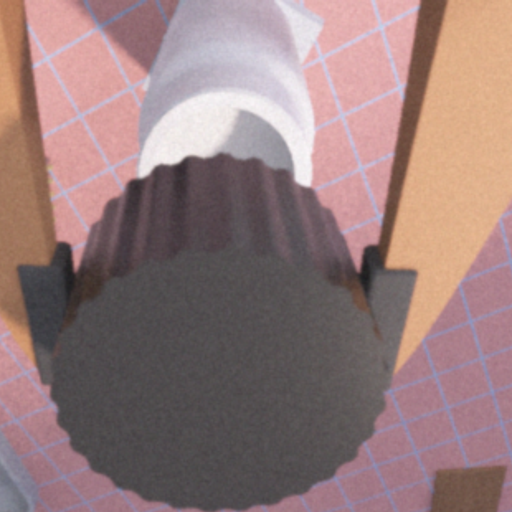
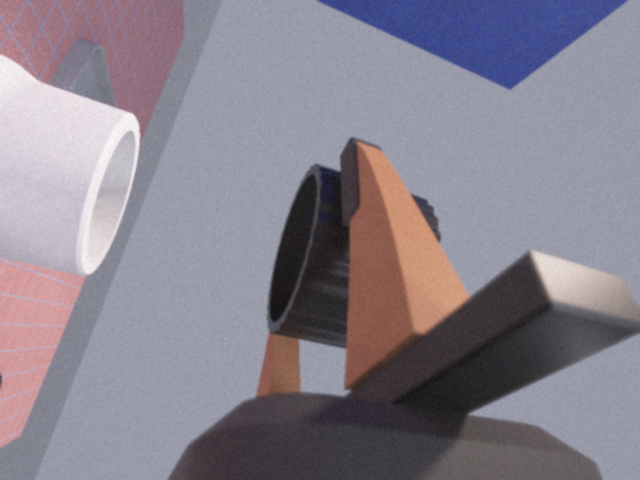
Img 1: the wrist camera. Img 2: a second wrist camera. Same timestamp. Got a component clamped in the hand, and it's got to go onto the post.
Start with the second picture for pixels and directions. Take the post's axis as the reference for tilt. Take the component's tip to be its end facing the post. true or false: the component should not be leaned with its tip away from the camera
true
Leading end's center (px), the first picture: (214, 286)
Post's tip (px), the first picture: (223, 181)
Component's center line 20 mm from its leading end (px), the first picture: (217, 353)
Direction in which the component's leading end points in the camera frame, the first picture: [0.00, -0.63, 0.77]
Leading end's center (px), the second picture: (290, 247)
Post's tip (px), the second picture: (113, 196)
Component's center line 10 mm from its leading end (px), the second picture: (325, 256)
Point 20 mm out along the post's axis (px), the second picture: (198, 220)
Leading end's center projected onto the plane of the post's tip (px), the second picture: (114, 197)
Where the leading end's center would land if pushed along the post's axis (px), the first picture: (220, 181)

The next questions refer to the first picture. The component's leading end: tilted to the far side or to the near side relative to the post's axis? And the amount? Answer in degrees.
Far side, 1°

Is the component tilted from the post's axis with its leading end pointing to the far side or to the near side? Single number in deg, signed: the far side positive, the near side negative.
1
